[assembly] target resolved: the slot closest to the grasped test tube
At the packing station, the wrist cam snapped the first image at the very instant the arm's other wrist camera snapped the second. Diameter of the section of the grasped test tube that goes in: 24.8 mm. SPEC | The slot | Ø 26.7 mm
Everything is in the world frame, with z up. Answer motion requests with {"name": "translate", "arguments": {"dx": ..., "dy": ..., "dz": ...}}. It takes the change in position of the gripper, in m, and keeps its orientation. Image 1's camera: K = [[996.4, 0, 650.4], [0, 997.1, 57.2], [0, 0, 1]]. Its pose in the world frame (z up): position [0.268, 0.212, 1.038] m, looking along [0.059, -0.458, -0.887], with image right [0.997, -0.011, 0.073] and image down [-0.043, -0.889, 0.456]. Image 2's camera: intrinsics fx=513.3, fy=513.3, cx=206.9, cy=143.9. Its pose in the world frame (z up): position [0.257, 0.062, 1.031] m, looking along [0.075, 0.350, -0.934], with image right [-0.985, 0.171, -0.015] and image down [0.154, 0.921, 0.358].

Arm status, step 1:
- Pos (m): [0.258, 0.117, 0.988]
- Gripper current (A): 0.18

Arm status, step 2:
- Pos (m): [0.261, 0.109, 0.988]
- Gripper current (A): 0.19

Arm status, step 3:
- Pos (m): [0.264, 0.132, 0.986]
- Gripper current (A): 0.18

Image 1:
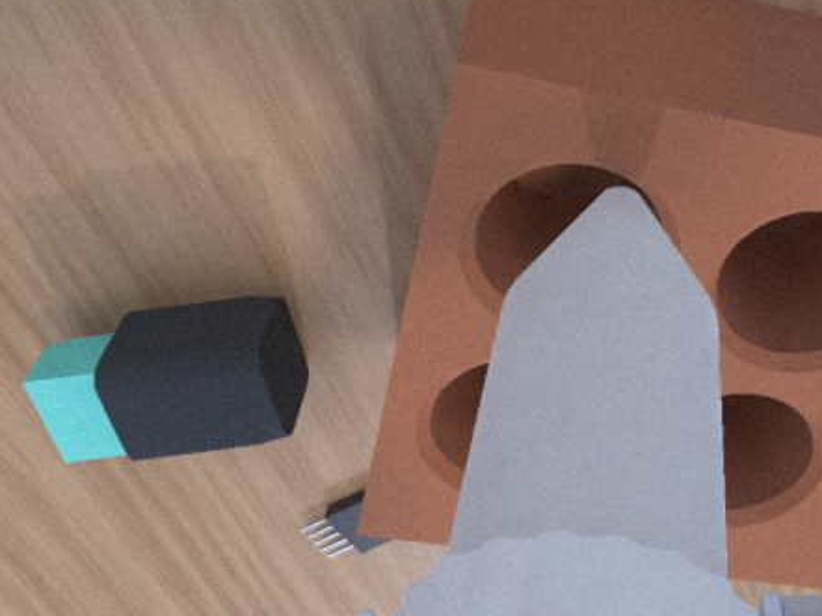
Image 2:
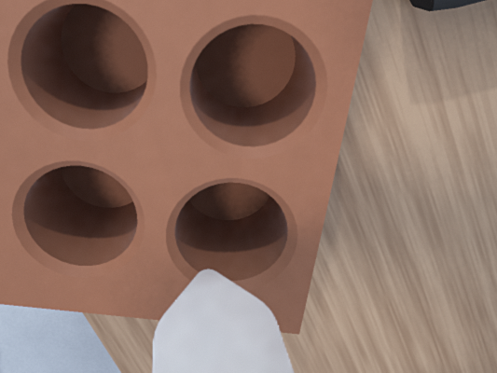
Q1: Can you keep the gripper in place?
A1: {"name": "translate", "arguments": {"dx": 0.000, "dy": 0.000, "dz": 0.000}}
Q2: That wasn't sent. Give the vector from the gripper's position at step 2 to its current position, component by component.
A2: [0.003, 0.023, -0.002]
